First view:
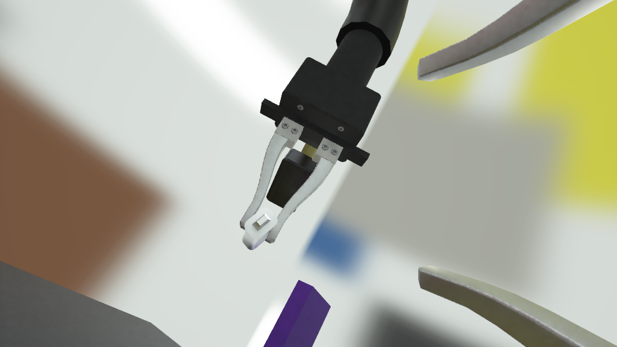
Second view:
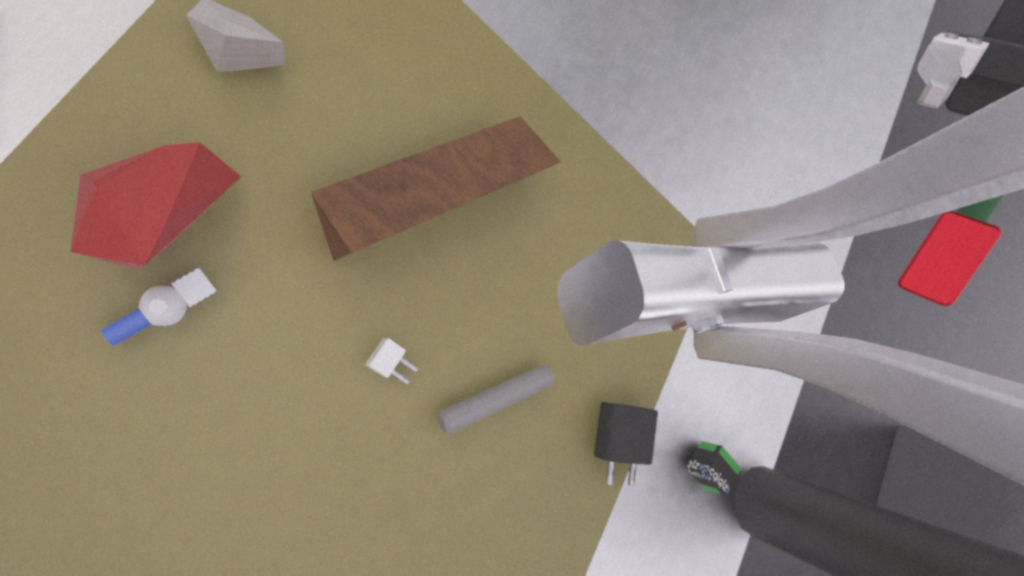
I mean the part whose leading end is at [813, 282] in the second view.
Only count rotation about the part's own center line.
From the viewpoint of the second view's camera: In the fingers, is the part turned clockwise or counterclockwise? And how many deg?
Counterclockwise, 21°
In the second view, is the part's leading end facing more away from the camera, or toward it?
Away
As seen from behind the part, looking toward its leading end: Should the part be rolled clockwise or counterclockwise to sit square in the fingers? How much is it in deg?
Clockwise, 21°
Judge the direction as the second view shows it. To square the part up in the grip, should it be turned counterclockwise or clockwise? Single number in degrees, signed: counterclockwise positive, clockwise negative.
-21
